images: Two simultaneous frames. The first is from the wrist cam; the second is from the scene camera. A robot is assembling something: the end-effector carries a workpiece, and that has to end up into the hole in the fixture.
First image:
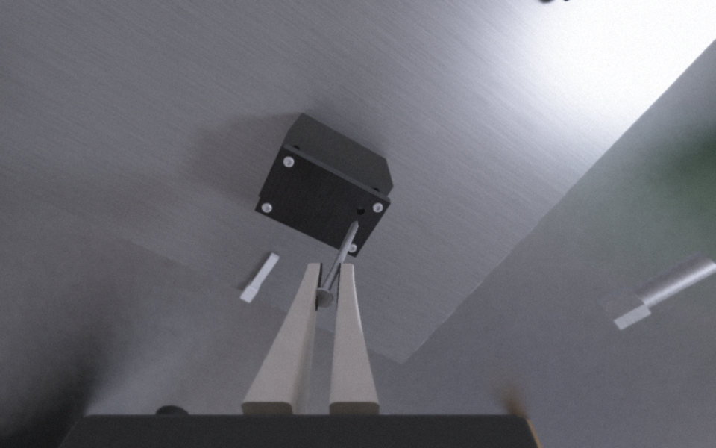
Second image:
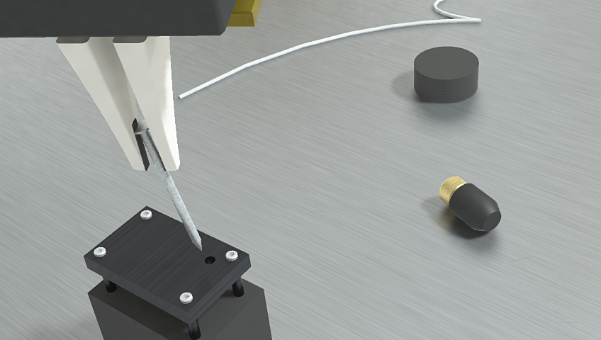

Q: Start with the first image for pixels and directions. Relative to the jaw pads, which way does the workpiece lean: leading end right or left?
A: Right

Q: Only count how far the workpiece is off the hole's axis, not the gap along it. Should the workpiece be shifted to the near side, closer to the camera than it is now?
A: Yes

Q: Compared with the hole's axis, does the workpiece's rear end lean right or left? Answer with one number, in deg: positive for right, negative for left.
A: -11

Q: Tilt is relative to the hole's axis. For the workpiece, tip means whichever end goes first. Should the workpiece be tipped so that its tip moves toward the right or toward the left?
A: Its tip should move toward the left.
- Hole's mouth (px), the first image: (360, 210)
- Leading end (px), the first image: (356, 220)
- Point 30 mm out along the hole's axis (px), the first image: (361, 236)
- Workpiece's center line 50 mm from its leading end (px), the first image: (333, 272)
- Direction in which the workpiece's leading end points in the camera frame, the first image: [0.19, -0.45, 0.87]
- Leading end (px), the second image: (201, 250)
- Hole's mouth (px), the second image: (209, 260)
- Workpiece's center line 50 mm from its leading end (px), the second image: (158, 161)
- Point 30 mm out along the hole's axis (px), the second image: (198, 209)
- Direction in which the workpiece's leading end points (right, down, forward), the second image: [0.28, 0.78, 0.56]
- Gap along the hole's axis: 8.2 mm
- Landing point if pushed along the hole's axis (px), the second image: (204, 263)
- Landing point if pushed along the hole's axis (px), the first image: (356, 214)
